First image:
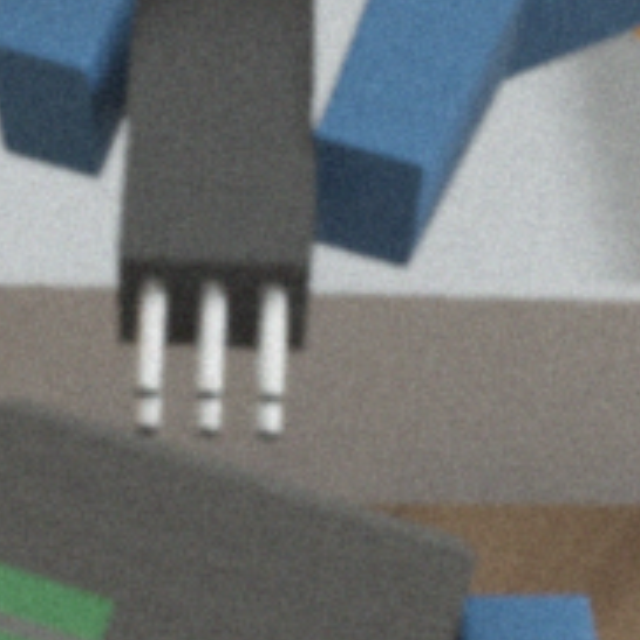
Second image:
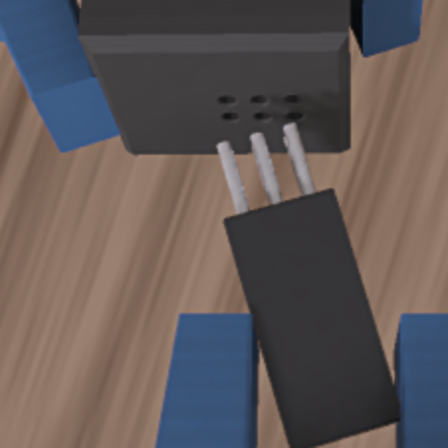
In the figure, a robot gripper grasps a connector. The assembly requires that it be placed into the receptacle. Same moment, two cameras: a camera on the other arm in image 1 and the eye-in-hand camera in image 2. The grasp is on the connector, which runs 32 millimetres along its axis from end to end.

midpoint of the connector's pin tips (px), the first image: (208, 414)
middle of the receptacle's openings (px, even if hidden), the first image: (175, 523)
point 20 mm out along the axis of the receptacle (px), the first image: (282, 239)
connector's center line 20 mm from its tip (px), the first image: (219, 160)
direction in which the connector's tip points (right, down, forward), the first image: [-0.03, 0.86, -0.51]
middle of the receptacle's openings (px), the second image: (261, 109)
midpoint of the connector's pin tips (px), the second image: (257, 140)
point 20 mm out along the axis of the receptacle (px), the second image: (257, 281)
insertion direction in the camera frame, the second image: [0.00, -0.94, 0.34]
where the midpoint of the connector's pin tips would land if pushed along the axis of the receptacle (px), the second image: (258, 92)
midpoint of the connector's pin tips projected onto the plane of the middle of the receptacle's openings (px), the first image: (175, 500)
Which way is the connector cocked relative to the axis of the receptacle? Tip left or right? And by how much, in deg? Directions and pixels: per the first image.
right, 15°
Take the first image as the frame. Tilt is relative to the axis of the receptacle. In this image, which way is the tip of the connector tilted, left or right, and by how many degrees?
Right, 15 degrees
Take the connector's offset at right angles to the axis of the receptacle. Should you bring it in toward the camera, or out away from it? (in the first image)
Out away from it
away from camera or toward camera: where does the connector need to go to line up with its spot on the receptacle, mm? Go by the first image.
away from camera, 4 mm
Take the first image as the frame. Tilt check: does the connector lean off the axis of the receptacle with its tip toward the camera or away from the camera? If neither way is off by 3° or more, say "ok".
toward
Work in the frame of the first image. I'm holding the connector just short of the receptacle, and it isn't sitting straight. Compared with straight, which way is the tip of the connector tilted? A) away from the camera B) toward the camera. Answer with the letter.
B
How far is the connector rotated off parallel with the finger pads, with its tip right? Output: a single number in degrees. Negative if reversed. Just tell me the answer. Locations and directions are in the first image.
17
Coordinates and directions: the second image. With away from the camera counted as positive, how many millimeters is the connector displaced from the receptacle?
-4 mm
